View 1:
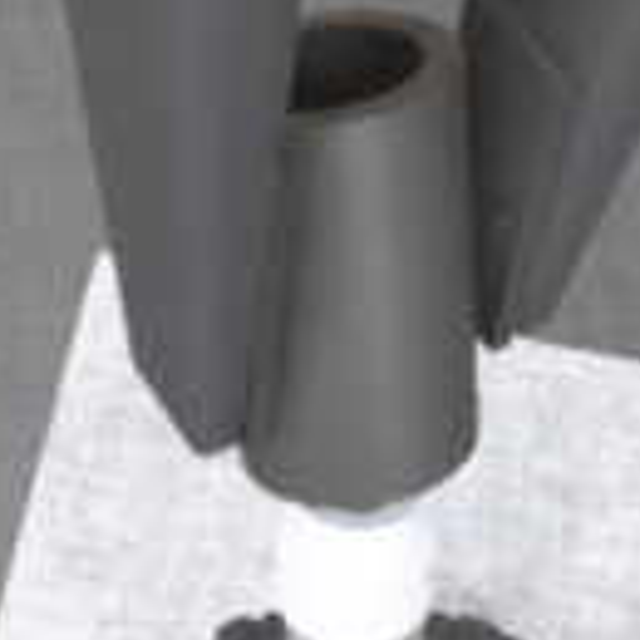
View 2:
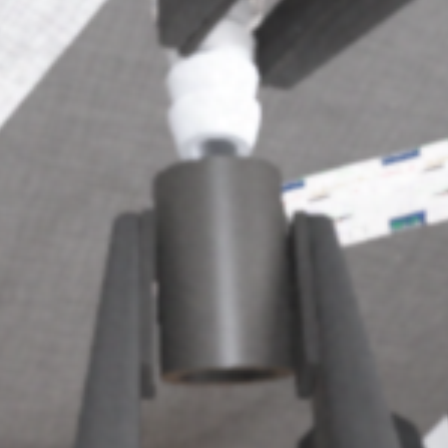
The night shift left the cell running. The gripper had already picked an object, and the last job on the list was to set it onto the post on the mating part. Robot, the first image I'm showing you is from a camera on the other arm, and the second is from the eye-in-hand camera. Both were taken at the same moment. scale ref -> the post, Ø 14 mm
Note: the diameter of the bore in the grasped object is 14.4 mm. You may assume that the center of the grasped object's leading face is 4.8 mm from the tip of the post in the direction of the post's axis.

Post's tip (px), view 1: (357, 483)
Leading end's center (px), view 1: (358, 440)
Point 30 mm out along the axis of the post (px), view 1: (370, 162)
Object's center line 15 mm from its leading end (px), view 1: (340, 269)
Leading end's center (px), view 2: (216, 178)
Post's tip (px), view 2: (215, 150)
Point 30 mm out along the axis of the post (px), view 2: (224, 334)
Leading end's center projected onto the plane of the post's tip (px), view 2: (215, 150)
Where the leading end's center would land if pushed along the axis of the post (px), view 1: (356, 483)
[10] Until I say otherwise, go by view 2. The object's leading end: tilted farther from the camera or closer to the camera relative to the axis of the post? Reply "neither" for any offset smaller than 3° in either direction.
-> Closer
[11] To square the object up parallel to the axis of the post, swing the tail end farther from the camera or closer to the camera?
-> Closer
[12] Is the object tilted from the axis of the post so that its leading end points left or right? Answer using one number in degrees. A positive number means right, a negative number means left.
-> 0
